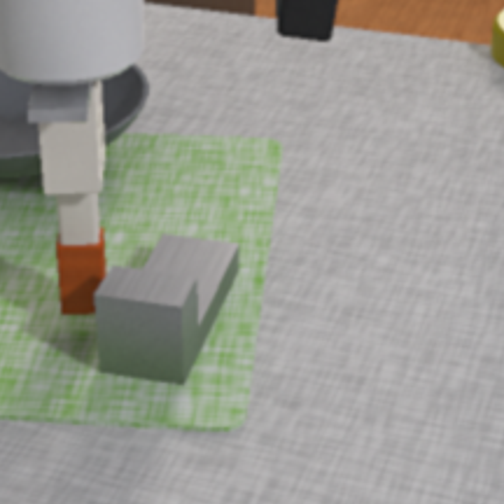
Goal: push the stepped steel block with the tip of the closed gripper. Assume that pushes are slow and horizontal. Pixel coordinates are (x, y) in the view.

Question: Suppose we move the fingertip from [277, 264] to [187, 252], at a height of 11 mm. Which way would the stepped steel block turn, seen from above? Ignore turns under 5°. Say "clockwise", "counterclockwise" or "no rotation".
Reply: counterclockwise
